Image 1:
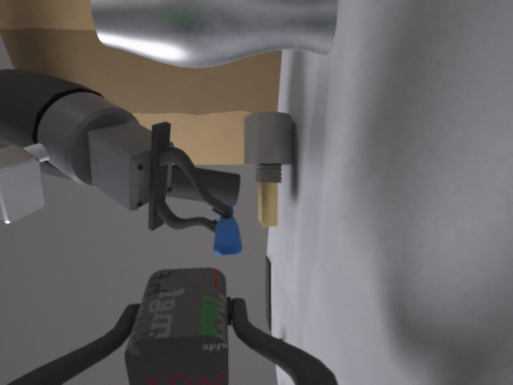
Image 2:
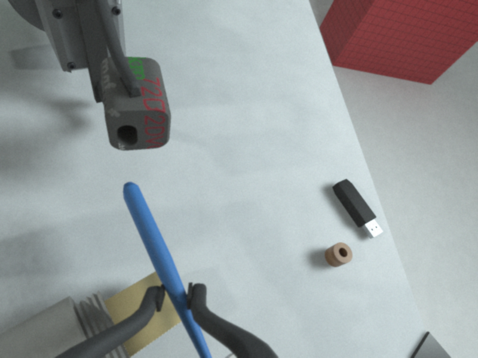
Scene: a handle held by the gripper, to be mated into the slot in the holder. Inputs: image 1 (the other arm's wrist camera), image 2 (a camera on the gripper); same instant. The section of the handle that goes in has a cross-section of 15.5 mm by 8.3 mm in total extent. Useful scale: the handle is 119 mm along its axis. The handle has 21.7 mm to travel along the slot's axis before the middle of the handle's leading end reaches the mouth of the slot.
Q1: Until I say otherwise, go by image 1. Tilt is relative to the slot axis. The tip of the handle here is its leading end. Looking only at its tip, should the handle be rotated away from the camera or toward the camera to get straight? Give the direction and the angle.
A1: Away from the camera, 14.4°
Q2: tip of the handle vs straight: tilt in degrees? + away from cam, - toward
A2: -14.4°
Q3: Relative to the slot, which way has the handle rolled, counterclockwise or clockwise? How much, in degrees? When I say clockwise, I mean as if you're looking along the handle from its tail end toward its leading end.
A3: 1.8° clockwise
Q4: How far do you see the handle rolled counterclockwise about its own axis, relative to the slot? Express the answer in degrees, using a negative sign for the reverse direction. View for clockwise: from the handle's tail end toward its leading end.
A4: -1.8
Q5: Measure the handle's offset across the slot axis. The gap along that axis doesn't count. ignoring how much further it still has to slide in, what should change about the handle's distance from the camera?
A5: make it farther
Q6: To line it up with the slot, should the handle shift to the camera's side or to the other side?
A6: the other side
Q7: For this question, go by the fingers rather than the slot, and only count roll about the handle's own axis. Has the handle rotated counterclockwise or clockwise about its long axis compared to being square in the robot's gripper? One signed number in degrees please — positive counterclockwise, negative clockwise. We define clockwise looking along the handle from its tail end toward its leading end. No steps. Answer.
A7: -13.1
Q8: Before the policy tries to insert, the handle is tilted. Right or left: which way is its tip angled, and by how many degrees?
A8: Left, 1.6 degrees
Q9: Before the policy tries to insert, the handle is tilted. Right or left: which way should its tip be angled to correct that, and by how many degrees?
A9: Right, 1.6 degrees
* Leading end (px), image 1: (227, 250)
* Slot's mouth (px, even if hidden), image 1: (194, 283)
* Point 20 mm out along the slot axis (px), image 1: (197, 257)
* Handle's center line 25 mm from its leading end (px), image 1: (227, 236)
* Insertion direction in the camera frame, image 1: [0.11, 0.38, -0.92]
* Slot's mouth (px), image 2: (127, 136)
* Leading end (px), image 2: (128, 186)
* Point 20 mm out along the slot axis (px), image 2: (131, 167)
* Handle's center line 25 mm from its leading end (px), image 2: (146, 226)
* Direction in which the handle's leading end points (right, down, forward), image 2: [-0.50, -0.80, 0.34]
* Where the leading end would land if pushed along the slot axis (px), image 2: (124, 154)
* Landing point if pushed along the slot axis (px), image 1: (229, 276)
